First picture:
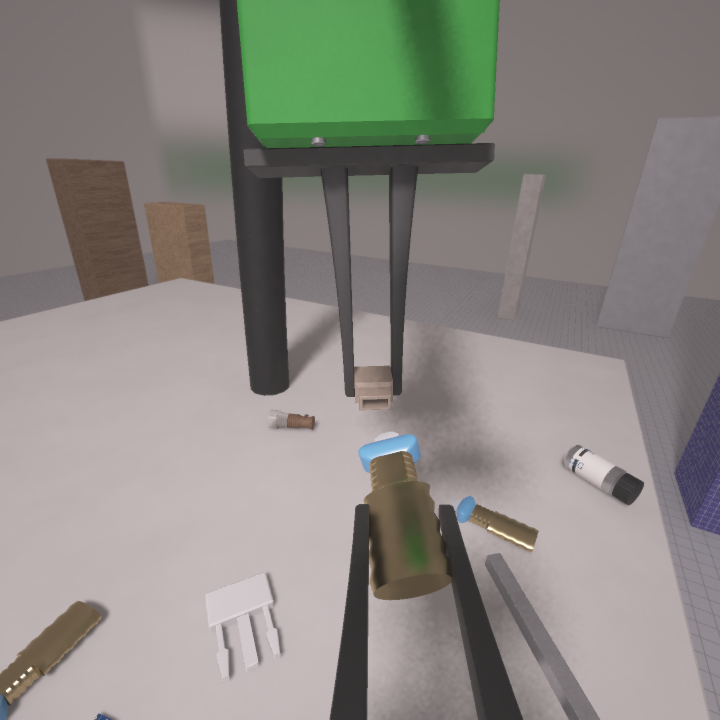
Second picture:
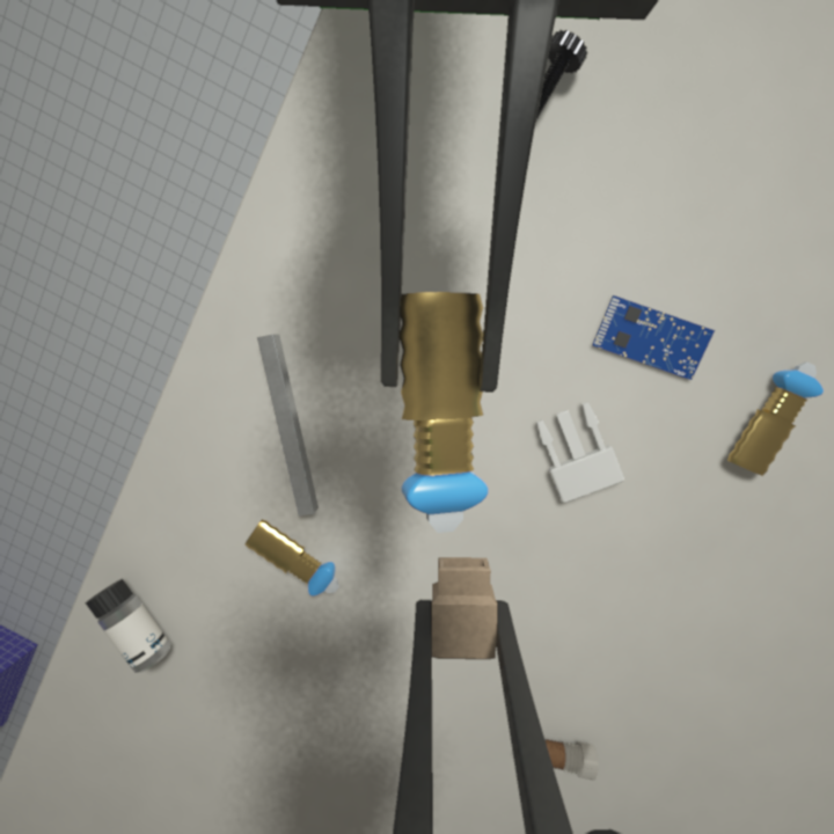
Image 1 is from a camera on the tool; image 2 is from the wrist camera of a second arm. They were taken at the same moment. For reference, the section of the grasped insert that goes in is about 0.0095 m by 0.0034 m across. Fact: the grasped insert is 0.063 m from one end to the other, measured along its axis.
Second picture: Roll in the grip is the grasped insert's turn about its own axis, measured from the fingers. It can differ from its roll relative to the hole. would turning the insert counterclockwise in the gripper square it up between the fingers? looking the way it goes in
no
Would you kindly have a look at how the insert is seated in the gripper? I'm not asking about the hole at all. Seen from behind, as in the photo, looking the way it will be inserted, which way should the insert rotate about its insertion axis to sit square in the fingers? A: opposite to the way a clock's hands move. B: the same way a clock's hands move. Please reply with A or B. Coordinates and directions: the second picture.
B
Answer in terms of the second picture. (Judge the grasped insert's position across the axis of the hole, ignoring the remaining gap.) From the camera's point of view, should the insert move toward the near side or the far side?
Toward the near side.
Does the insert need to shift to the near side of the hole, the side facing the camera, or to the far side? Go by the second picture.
near
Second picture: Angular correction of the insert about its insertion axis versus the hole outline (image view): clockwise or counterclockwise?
clockwise
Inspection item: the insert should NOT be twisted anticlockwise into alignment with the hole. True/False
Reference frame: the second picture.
True
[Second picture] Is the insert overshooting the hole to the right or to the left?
left
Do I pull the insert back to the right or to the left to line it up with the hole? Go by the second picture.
right
